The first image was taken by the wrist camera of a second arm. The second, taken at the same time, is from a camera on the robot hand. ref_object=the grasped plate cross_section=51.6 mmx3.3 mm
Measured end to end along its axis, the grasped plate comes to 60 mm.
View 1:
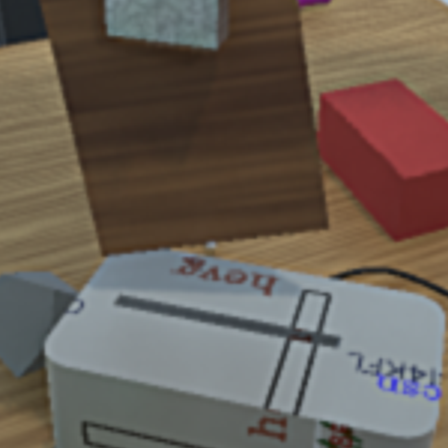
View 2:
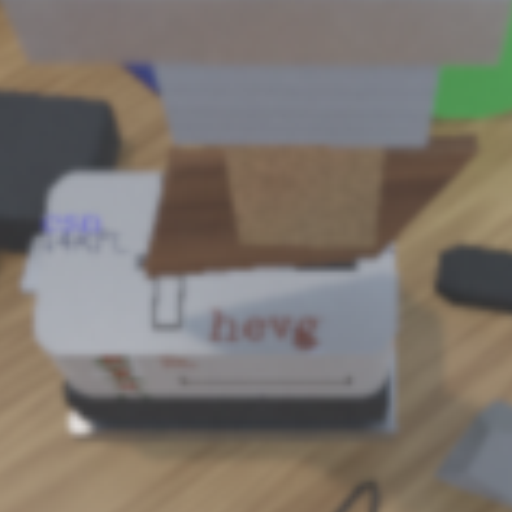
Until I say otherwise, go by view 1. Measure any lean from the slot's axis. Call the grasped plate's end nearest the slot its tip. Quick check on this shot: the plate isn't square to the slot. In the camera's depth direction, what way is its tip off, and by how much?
Toward the camera, 10.8°
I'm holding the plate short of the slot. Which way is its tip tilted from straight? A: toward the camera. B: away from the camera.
A
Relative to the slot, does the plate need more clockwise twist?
Yes.
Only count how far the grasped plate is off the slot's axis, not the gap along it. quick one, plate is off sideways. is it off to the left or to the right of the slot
to the left
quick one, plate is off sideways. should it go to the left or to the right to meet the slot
to the right
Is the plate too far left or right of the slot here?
left
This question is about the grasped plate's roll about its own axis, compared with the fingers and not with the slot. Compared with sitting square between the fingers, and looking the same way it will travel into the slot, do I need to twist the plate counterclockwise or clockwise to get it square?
clockwise
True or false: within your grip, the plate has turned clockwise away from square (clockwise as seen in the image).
False
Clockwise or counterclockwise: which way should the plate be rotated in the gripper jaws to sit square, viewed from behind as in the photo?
Clockwise
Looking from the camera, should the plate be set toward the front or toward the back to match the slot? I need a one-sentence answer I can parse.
It should be set toward the front.
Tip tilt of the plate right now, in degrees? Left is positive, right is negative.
-11.3°
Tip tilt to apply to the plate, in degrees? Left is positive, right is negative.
+11.3°
